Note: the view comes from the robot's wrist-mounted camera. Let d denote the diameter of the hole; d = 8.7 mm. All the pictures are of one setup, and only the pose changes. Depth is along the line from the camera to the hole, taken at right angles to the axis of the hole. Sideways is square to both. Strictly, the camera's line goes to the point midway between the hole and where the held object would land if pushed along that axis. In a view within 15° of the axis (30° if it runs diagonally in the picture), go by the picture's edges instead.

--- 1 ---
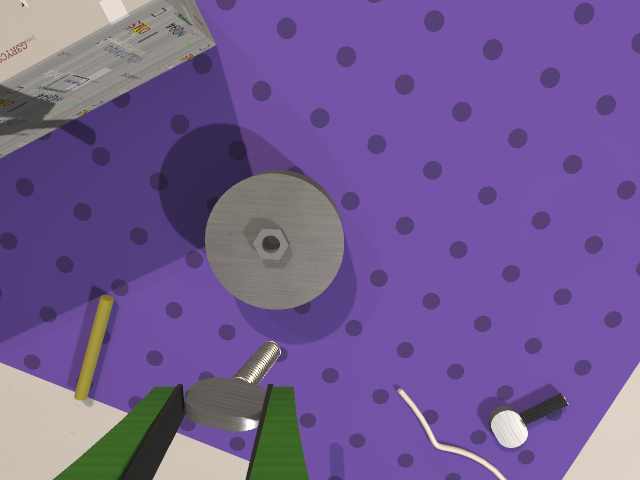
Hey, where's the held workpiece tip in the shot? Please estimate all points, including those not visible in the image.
(271, 350)
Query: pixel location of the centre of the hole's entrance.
(270, 244)
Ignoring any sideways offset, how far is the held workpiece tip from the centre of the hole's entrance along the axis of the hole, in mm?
Unclear from nearly end-on: about 51 to 73 mm. A look from the side would settle it.

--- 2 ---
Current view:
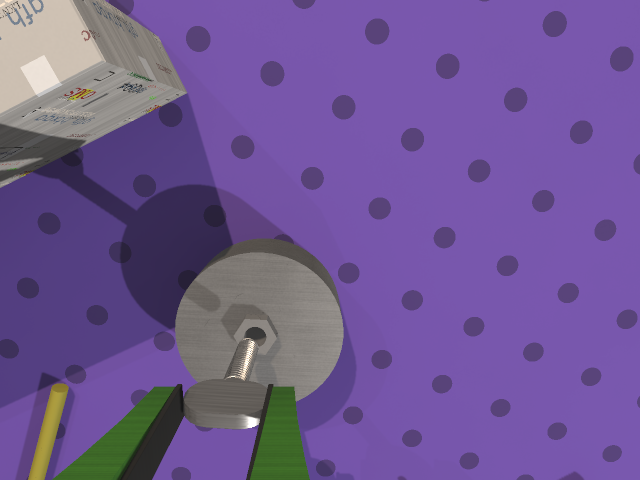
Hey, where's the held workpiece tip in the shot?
(248, 347)
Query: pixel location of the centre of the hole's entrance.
(255, 337)
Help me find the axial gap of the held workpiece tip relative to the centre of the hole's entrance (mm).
9

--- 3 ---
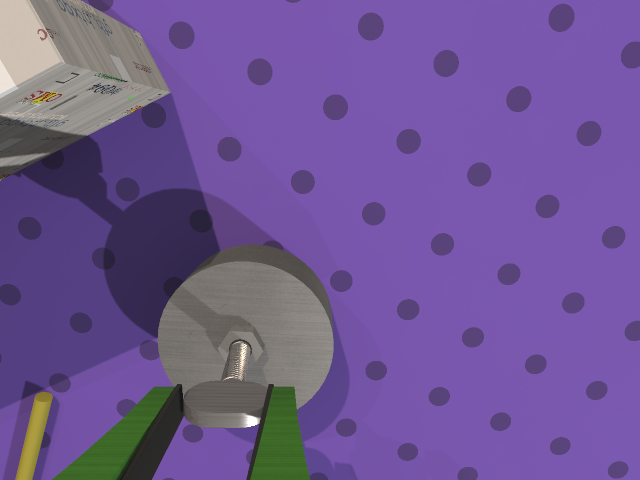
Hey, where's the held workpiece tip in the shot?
(240, 350)
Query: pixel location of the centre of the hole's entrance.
(240, 349)
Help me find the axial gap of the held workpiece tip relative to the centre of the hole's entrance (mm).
0
